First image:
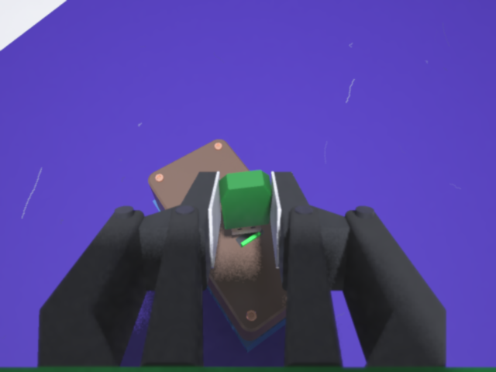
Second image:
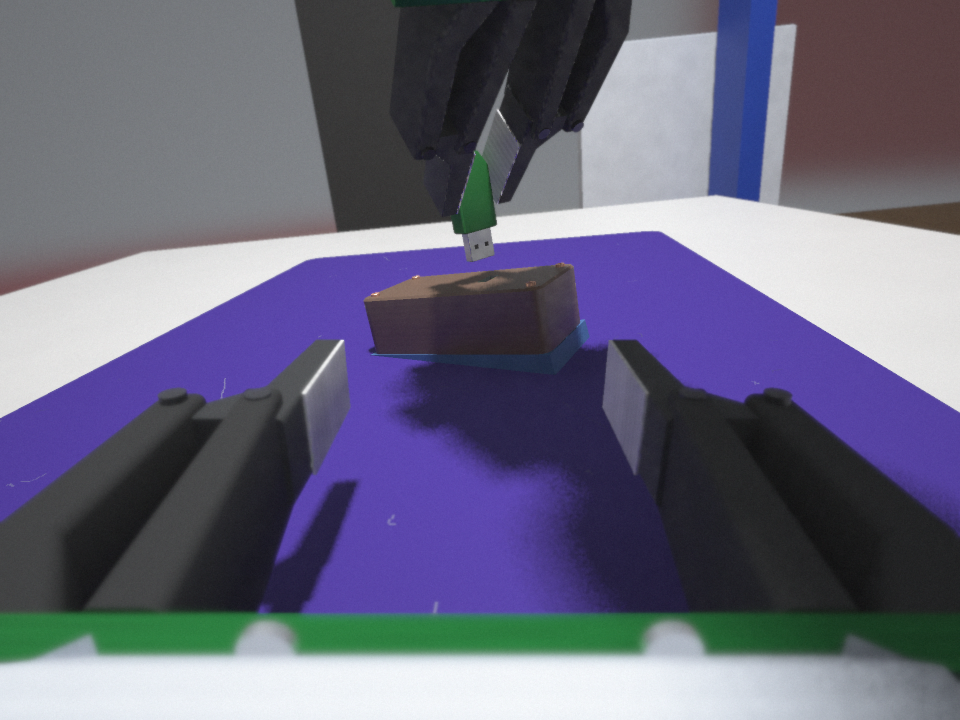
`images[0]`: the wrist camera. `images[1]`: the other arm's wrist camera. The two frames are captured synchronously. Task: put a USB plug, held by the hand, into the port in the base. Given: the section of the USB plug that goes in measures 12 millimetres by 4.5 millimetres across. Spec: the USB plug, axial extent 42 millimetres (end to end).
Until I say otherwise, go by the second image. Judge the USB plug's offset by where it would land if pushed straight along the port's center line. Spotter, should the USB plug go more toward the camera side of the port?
No
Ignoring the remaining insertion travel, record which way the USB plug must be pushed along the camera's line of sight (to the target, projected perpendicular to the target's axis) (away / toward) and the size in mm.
Away, 1.2 mm
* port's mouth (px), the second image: [488, 278]
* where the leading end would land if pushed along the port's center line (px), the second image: [484, 279]
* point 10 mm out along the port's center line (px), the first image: [250, 226]
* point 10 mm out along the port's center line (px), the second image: [484, 255]
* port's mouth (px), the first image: [250, 236]
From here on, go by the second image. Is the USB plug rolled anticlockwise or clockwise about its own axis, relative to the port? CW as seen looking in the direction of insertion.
clockwise
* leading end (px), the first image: [245, 228]
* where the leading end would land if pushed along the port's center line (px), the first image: [245, 236]
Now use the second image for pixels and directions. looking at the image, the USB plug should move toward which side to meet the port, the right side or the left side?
the right side
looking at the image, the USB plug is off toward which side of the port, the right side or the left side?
the left side
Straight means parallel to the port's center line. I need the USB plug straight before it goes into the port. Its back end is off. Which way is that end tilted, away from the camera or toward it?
Toward the camera.
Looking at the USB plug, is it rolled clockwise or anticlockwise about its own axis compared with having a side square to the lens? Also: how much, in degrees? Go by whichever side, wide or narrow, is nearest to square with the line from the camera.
34.1° anticlockwise
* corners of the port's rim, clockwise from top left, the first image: [235, 239], [258, 224], [264, 233], [241, 248]
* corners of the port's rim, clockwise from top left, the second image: [476, 282], [489, 275], [499, 274], [486, 281]
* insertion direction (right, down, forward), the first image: [-0.02, 0.50, 0.87]
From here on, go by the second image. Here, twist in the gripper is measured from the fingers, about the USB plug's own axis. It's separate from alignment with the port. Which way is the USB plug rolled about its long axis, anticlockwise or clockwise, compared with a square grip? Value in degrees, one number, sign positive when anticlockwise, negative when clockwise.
7.6
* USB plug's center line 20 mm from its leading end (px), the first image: [245, 208]
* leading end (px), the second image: [480, 258]
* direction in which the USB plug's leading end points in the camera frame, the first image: [0.00, 0.46, 0.89]
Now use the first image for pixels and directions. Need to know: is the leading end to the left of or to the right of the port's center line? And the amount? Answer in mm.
1.9 mm left
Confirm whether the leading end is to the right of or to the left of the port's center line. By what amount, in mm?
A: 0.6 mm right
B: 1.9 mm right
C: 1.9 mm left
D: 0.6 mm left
C
